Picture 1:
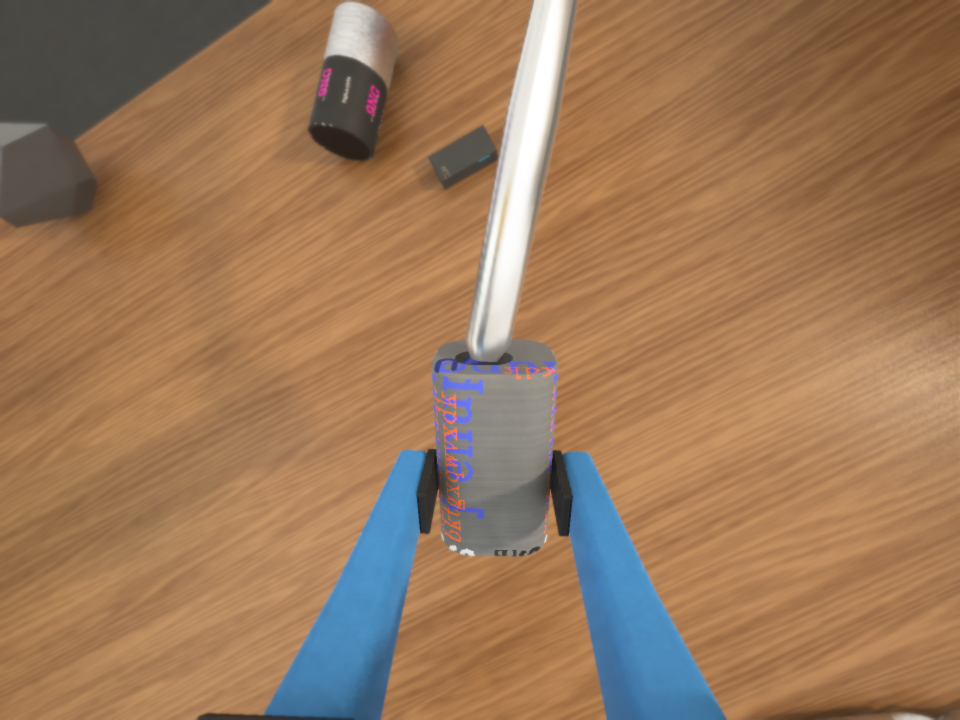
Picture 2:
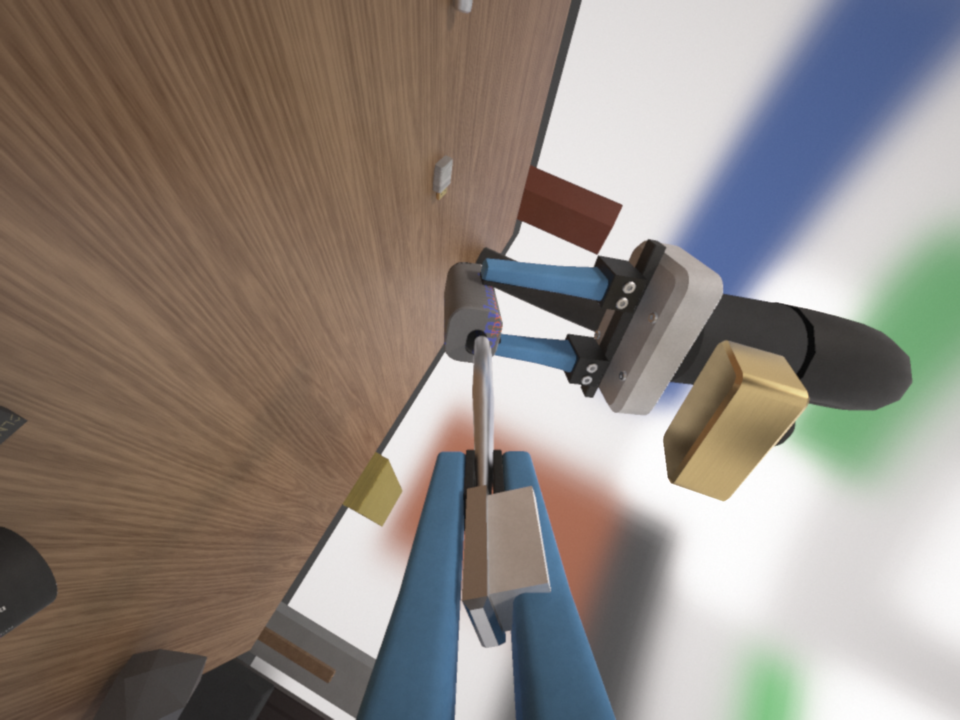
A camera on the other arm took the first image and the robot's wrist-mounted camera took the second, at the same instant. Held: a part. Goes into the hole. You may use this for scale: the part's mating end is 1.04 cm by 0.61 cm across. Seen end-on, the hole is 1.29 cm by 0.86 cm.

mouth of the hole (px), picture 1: (483, 357)
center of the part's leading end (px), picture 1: (484, 359)
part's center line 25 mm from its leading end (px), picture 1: (508, 239)
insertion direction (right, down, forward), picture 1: [0.01, 0.93, 0.37]
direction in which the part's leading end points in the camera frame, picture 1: [-0.19, 0.95, 0.25]
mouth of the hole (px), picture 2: (475, 342)
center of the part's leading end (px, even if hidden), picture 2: (483, 344)
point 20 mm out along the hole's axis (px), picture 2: (479, 370)
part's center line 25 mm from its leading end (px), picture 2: (483, 368)
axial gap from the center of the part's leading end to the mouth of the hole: 0.9 mm
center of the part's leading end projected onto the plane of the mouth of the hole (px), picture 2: (482, 343)
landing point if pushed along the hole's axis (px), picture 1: (484, 362)
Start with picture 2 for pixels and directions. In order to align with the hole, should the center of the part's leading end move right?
no
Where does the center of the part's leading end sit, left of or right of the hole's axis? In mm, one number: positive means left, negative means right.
-2.9
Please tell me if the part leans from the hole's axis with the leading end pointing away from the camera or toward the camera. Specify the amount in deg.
13° away
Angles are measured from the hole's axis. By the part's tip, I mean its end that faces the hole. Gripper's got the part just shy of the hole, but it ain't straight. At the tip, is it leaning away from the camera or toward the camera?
Away
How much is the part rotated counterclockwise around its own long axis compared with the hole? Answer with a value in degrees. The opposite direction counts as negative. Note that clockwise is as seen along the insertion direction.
+27
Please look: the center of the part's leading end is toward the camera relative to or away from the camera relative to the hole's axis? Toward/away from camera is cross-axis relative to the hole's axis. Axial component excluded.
away
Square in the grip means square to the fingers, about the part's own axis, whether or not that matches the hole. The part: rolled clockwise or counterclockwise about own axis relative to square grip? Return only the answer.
counterclockwise
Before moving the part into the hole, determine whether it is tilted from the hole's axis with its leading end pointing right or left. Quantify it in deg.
3° right
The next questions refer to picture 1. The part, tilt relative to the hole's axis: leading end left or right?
left
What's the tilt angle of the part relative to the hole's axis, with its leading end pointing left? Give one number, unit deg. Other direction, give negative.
+11
